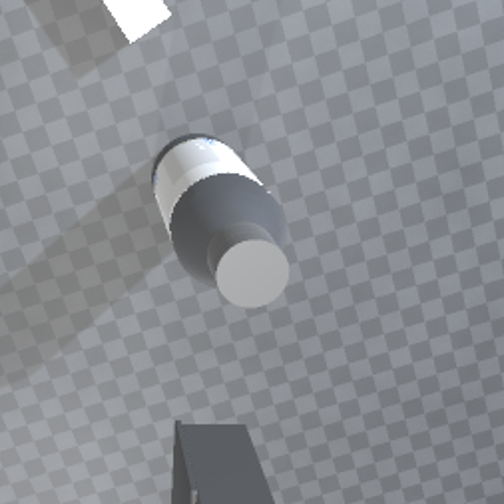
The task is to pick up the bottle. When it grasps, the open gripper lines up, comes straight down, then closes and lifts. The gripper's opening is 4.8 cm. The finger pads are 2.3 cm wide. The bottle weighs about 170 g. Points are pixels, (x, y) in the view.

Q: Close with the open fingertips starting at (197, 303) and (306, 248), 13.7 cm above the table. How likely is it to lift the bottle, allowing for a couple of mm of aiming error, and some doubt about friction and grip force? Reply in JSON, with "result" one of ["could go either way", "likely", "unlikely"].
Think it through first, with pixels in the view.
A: Way in: clear.
The fingers overlap it by 1.0 cm from their tips.
Width at the pads: 2.7 cm
Once gripped, the pads press on it head-on.
Weight: about 170 g
Center of mass: (214, 209), 0.5 cm horizontally from the middle of where it's gripped
The pads can hold that.
Answer: {"result": "likely"}
